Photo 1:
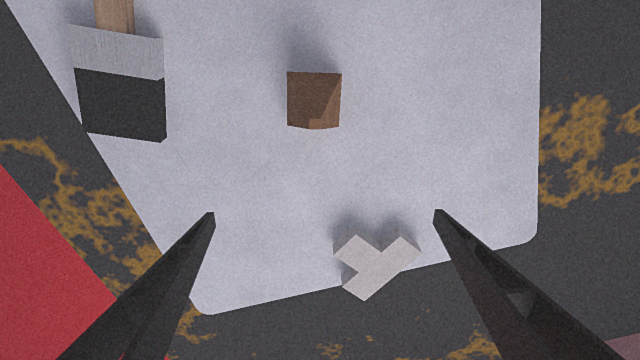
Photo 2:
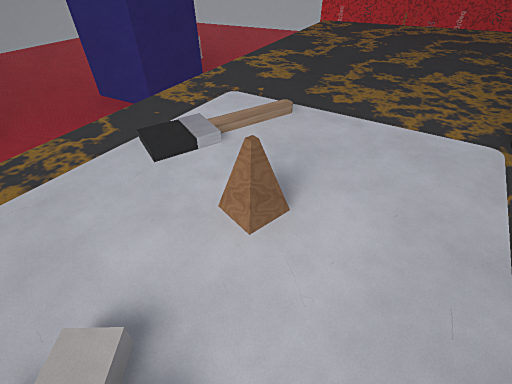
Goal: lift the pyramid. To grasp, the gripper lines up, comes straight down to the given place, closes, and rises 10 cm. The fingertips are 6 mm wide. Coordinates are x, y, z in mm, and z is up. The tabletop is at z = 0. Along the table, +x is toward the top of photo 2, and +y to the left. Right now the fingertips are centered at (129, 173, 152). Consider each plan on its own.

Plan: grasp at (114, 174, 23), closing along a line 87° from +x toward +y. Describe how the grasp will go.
It slips out as the fingers close.

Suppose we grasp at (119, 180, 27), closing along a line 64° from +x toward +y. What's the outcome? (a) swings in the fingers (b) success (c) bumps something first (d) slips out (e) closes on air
d

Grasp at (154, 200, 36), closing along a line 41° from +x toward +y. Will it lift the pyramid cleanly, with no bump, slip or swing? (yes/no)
no

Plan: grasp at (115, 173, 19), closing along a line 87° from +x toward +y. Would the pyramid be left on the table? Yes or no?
Yes

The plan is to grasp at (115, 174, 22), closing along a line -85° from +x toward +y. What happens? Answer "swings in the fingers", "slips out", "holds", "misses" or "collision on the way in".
slips out

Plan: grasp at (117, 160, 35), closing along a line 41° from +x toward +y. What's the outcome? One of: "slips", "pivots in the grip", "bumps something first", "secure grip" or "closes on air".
secure grip

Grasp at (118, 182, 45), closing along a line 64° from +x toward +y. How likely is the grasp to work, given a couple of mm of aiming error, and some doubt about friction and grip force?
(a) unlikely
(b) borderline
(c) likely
a

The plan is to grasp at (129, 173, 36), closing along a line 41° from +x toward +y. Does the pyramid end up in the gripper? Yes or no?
Yes

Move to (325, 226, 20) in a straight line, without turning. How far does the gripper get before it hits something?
All the way
